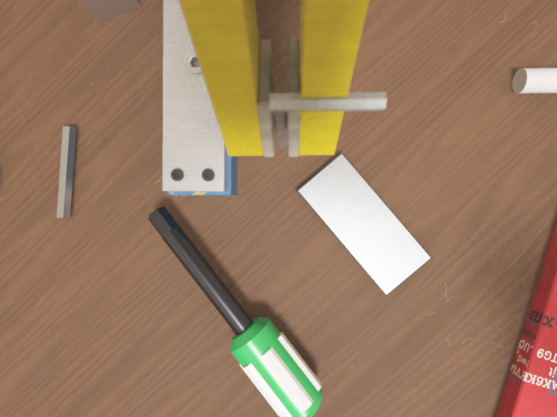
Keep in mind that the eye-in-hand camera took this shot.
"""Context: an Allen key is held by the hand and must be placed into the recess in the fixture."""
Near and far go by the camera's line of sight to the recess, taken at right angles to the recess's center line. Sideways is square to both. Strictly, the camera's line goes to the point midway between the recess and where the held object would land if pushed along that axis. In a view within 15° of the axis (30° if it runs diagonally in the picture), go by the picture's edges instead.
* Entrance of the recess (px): [195, 61]
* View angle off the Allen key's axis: 8°
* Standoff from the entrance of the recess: 4 mm
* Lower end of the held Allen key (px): [283, 143]
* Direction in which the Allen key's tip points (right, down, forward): [0.03, -0.04, 1.00]
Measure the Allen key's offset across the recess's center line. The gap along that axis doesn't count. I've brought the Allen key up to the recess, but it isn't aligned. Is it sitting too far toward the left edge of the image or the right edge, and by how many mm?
The right edge, 14 mm
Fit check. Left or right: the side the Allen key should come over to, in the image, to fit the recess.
Left
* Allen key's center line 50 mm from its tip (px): [279, 108]
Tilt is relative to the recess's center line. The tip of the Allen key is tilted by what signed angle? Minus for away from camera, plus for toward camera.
-2°
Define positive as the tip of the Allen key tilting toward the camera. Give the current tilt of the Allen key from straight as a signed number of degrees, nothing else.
-2
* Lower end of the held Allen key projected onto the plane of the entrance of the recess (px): [283, 145]
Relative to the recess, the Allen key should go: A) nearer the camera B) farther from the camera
B
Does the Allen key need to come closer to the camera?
No.
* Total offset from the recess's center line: 42 mm
